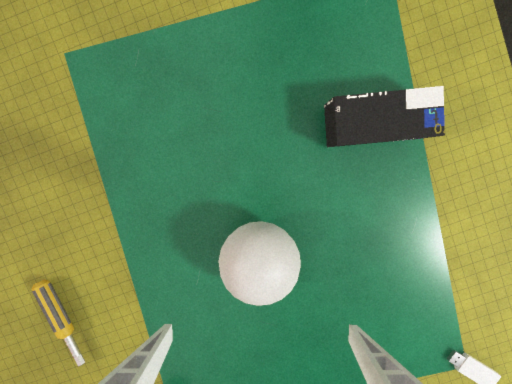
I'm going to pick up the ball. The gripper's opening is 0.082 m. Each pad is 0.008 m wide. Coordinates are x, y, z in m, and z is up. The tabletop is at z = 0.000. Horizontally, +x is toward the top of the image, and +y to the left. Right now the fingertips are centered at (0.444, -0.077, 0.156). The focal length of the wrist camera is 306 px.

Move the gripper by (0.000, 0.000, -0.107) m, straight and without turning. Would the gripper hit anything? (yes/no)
no

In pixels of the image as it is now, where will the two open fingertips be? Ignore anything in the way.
(209, 258) and (310, 258)
